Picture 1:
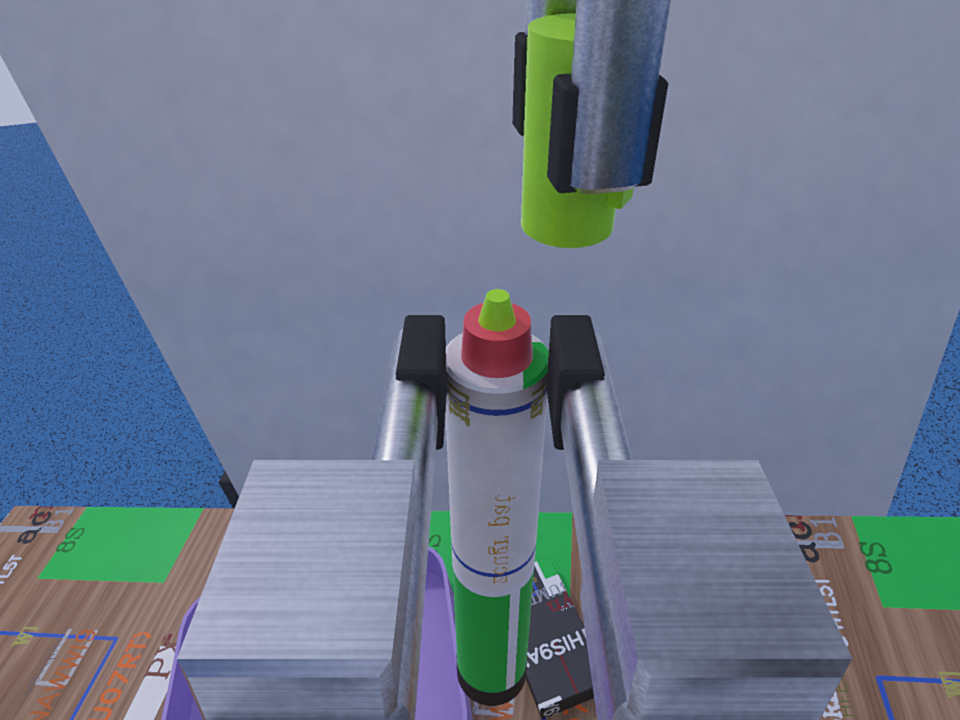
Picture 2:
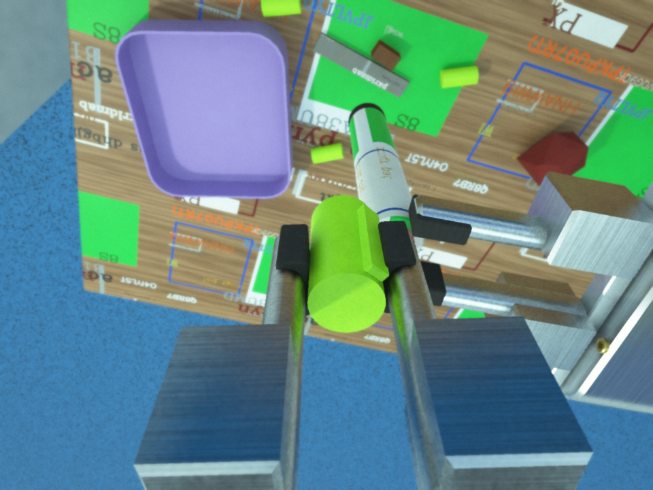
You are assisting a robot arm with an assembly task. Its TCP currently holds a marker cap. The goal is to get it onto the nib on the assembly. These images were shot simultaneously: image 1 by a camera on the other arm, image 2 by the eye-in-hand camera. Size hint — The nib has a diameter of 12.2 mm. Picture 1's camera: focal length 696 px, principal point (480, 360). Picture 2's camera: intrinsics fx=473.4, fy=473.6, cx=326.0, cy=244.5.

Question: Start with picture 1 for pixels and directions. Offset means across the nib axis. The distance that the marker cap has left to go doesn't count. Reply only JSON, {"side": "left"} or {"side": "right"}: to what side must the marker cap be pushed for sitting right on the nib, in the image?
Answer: {"side": "left"}
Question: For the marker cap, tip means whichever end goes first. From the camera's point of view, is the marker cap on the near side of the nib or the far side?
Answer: The far side.
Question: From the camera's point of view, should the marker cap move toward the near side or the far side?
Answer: Toward the near side.
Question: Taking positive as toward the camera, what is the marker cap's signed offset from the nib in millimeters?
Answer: -20.7 mm
